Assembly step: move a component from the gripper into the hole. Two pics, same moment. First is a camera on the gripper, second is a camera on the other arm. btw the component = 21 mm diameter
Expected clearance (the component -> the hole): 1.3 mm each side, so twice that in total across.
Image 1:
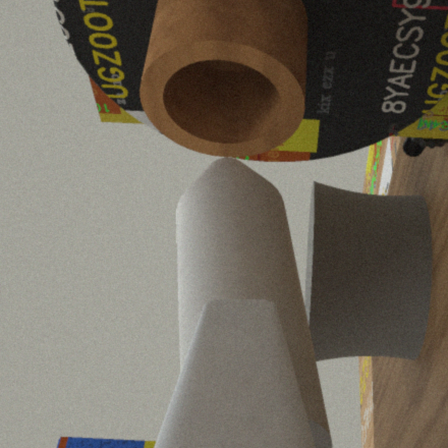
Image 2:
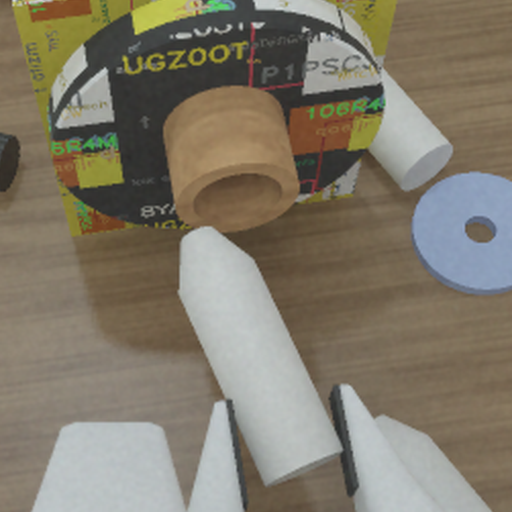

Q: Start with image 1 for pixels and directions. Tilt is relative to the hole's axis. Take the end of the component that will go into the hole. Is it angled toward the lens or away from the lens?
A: Away from the lens
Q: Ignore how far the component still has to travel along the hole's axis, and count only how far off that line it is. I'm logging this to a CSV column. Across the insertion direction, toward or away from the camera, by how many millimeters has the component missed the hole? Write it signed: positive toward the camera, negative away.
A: -12
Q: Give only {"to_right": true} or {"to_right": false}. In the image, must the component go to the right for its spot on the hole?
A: {"to_right": false}
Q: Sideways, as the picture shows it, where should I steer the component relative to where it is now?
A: Further left
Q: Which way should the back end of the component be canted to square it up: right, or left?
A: It should be canted left.
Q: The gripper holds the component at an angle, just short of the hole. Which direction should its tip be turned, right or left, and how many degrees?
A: Right, 7 degrees
